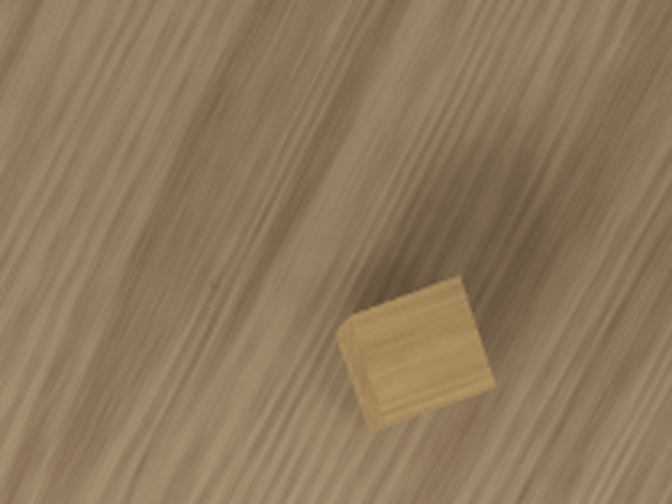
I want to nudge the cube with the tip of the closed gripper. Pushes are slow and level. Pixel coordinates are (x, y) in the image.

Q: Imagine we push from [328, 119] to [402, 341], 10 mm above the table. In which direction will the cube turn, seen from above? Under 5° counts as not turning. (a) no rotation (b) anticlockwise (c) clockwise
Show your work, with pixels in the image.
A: In the image, it goes mostly down.
The center of mass is at [412, 358]. Projected to the push's height, it's at [408, 360].
The push's line passes through the center of mass.
Pushing down, through the center of mass, slides it with almost no turn.
Answer: a
